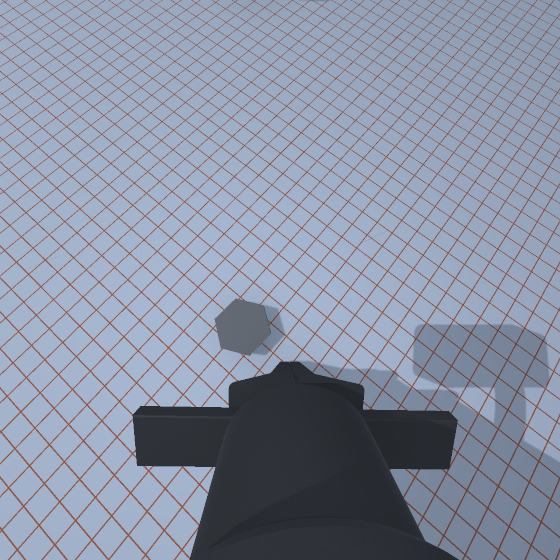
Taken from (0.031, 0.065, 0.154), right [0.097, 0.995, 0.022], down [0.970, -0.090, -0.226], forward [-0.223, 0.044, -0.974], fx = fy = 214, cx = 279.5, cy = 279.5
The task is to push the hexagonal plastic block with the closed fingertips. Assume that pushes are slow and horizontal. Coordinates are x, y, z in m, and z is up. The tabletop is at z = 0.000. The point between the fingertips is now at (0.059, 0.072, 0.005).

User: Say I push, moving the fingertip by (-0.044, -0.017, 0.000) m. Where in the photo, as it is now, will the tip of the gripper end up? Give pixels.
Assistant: (258, 307)

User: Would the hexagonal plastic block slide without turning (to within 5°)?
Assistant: No
